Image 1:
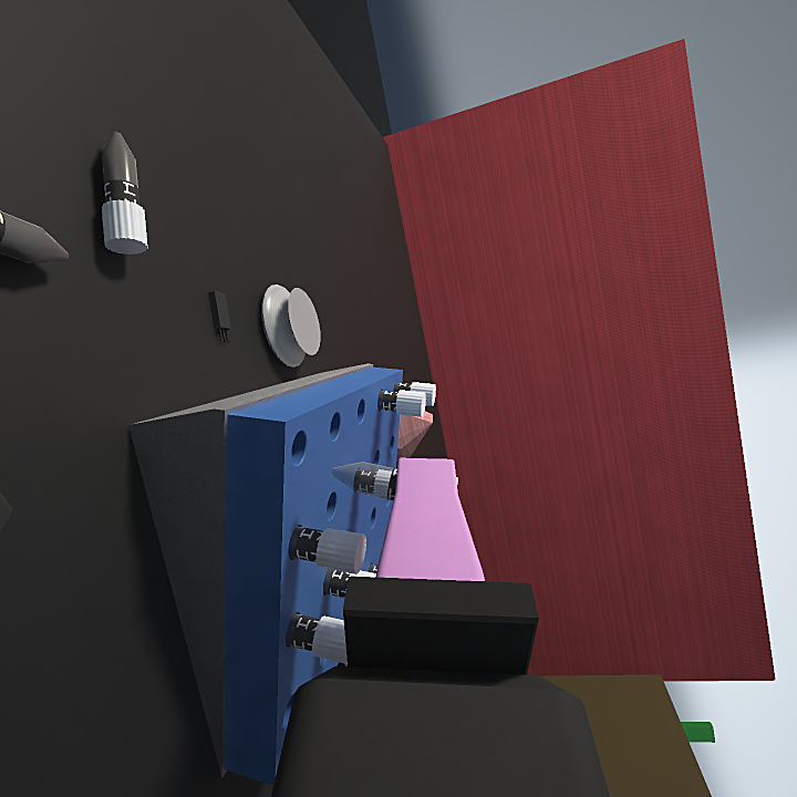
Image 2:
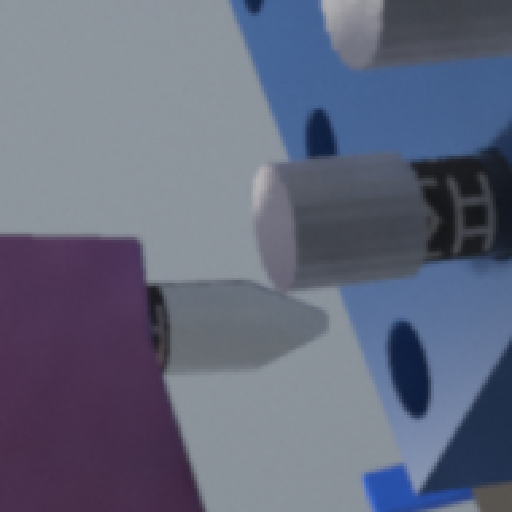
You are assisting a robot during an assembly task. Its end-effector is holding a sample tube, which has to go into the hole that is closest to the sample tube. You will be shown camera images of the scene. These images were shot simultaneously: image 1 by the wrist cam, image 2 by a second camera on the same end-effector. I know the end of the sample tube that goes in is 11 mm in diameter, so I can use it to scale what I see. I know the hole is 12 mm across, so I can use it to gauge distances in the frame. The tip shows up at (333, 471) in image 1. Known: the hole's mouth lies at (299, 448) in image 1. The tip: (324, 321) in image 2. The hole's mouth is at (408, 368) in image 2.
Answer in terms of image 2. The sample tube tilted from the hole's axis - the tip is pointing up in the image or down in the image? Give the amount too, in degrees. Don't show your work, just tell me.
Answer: Down, 4°
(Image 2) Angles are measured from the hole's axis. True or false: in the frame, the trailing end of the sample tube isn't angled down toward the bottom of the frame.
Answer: True
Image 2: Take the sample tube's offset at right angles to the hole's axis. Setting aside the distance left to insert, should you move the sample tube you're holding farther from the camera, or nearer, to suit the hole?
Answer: Farther
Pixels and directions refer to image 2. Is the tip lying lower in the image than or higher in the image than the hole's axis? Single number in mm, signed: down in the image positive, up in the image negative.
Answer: -6.9
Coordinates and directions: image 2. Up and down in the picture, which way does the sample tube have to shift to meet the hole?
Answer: Down
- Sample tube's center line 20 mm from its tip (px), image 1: (387, 482)
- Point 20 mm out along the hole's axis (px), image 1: (352, 455)
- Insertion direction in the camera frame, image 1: [-0.97, -0.10, 0.23]
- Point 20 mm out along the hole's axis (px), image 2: (257, 387)
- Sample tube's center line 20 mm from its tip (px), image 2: (169, 328)
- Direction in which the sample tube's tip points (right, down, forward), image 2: [0.99, -0.01, 0.15]
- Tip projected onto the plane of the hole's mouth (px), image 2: (414, 310)
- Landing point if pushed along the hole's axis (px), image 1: (303, 466)
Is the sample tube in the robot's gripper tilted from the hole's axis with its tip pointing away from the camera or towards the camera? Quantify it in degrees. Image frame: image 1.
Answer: Towards, 4°
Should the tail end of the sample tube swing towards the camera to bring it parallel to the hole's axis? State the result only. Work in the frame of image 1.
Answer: Yes
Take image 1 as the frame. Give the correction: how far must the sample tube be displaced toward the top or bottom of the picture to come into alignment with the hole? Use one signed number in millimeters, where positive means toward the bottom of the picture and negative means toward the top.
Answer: -6.4 mm
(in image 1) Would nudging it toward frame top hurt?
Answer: No
